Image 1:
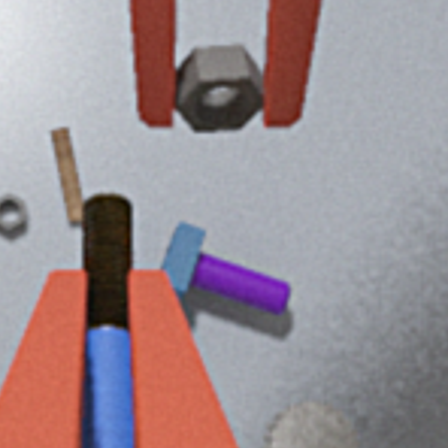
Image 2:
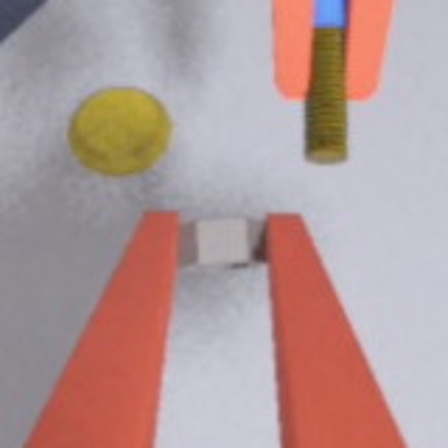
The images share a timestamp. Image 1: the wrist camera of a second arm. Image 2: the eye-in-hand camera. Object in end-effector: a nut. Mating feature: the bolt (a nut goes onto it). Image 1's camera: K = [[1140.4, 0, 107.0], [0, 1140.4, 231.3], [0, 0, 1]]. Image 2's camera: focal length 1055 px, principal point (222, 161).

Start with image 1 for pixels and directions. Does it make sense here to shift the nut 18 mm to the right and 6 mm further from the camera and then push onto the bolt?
No. That move goes the wrong way. Swing the nut's back end 5.1° to the right and 3.0° nearer to the camera, pivoting on its leading end. Move the nut 18 mm to the left and 6 mm further from the camera. Then slide it straight on.
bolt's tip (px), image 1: (107, 204)
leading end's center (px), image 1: (221, 107)
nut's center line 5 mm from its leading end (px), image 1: (216, 82)
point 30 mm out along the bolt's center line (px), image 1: (107, 52)
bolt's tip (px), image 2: (326, 159)
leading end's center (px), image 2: (220, 223)
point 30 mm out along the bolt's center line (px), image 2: (326, 339)
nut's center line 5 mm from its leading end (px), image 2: (222, 255)
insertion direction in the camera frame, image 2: [0.02, -0.96, 0.26]
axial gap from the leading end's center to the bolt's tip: 13 mm
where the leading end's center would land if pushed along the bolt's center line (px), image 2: (222, 144)
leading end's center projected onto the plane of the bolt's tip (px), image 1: (225, 177)

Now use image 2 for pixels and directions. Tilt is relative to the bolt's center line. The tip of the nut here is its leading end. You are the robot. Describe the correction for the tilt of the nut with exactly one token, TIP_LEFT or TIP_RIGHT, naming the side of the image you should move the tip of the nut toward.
TIP_RIGHT
